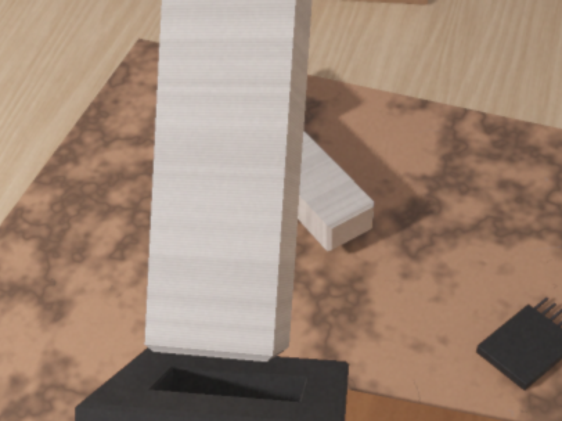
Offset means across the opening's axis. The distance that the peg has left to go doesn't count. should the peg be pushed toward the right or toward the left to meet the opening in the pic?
toward the right
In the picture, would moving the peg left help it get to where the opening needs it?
No
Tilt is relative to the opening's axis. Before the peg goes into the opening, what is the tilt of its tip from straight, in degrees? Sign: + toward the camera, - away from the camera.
+5°
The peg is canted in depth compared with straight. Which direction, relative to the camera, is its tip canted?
Toward the camera
